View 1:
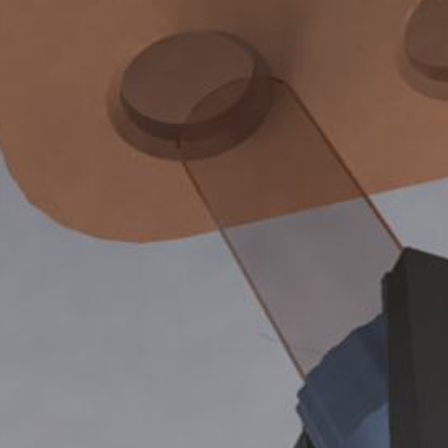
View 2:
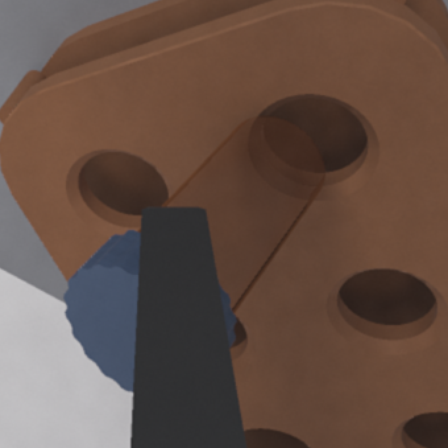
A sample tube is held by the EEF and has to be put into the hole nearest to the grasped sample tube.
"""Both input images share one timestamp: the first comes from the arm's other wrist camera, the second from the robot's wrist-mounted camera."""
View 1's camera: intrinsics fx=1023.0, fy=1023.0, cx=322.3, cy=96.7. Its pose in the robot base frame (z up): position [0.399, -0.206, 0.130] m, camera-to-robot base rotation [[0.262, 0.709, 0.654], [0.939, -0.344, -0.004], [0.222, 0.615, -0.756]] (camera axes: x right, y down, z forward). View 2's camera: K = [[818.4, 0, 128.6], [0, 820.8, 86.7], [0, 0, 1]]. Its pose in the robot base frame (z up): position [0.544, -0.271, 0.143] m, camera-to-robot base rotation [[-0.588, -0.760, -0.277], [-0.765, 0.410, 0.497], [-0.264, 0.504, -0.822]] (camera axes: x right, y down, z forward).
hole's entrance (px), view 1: [191, 97]
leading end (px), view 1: [235, 122]
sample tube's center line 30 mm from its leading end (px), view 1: [350, 305]
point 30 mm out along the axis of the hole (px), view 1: [227, 272]
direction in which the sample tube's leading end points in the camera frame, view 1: [-0.47, -0.65, 0.60]
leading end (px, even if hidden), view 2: [277, 159]
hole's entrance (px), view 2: [312, 149]
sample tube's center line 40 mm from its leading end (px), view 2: [153, 310]
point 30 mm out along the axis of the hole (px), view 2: [294, 273]
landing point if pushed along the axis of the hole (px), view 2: [280, 145]
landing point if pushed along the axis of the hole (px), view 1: [230, 103]
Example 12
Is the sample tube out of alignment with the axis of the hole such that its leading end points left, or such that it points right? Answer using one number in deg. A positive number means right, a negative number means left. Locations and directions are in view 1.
-14
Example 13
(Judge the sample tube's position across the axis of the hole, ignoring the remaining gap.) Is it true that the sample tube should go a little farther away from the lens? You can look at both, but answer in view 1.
No
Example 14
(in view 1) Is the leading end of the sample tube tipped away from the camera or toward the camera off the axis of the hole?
toward
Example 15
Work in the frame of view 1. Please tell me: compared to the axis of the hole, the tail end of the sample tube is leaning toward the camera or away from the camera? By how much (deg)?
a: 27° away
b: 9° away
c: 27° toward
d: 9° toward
b
